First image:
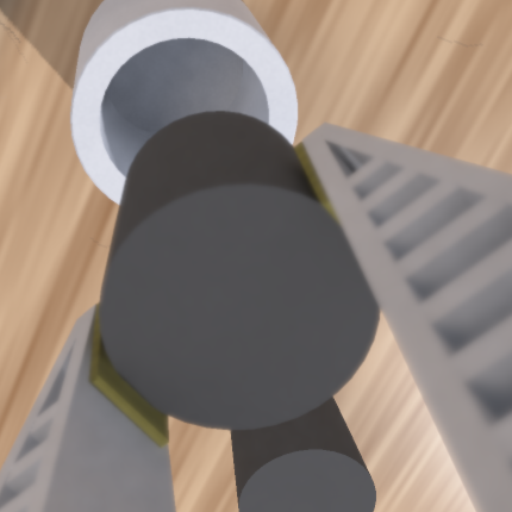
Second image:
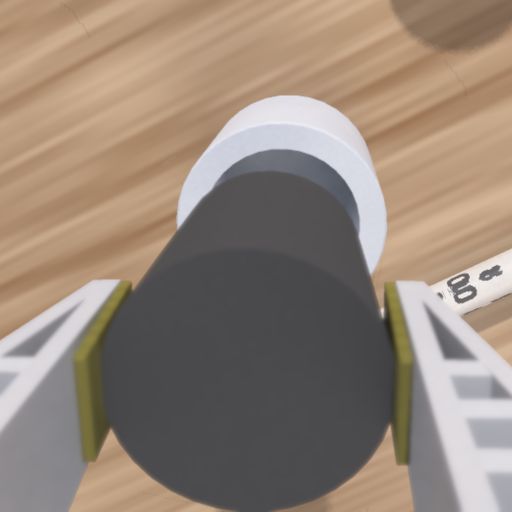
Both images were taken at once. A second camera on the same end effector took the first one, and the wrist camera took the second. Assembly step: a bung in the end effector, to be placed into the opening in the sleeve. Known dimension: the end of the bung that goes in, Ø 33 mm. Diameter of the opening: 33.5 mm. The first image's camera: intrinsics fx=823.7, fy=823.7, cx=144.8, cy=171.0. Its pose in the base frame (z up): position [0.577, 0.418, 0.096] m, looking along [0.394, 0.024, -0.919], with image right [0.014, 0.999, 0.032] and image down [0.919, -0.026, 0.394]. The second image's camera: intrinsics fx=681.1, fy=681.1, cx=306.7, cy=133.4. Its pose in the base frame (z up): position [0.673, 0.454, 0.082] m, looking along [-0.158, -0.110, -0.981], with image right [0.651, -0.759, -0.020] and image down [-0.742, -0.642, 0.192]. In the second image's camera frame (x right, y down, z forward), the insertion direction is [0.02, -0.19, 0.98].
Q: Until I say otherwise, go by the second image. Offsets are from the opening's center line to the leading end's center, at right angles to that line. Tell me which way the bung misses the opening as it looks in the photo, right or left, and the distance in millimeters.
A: Left, 1 millimeter
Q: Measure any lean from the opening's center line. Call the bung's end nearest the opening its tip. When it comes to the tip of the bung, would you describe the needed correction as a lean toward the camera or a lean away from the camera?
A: Away
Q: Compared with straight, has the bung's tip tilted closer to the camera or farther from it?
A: Closer to the camera.
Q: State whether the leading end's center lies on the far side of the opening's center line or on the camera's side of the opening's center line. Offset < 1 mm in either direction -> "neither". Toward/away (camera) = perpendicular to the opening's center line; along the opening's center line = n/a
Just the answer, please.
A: camera's side
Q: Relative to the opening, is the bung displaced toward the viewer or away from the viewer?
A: Toward the viewer
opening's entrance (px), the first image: [184, 121]
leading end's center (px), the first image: [216, 200]
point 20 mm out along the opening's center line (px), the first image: [193, 159]
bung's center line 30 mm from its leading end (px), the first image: [234, 289]
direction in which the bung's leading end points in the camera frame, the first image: [0.00, -0.36, 0.93]
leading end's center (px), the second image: [270, 258]
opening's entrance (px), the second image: [281, 225]
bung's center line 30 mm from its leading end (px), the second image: [252, 357]
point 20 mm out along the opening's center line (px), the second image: [275, 260]
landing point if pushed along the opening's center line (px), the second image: [280, 205]
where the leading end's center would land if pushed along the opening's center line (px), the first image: [199, 136]
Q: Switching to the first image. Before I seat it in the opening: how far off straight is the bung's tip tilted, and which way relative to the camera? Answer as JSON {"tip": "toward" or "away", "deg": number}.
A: {"tip": "away", "deg": 3}
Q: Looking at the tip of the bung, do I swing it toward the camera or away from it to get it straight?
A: Toward
